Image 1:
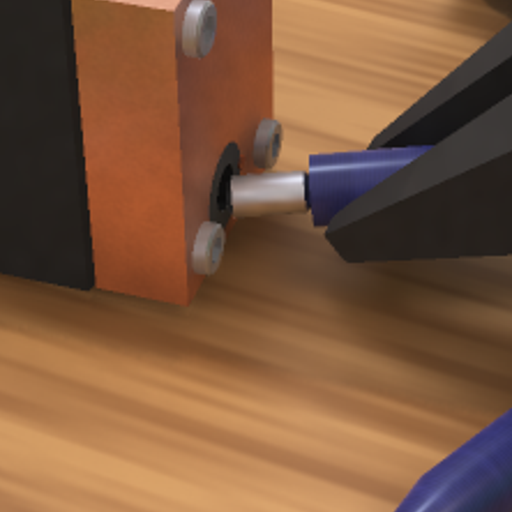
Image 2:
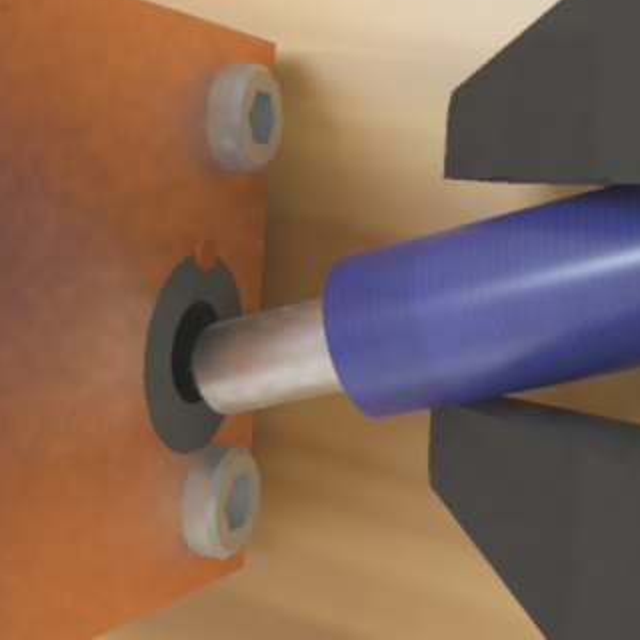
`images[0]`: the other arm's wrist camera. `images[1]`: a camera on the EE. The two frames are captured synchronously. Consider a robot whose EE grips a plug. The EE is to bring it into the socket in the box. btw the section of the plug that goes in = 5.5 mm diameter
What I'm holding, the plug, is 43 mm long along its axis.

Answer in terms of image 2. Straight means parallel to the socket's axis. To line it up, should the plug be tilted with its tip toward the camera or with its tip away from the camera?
Tilt it 8° with its tip toward the camera.
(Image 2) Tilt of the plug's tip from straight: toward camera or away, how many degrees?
Away, 8°
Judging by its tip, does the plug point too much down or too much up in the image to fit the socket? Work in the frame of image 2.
down
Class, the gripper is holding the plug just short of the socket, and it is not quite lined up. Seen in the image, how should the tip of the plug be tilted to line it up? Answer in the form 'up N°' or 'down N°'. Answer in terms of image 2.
up 16°
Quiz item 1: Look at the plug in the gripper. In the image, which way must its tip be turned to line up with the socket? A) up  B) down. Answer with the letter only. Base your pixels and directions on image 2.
A
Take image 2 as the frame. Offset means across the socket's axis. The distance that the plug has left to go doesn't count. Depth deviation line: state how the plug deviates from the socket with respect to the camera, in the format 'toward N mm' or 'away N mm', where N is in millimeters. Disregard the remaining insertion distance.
away 1 mm
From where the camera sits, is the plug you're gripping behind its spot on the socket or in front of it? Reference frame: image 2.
Behind
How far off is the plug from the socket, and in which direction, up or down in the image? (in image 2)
1 mm down
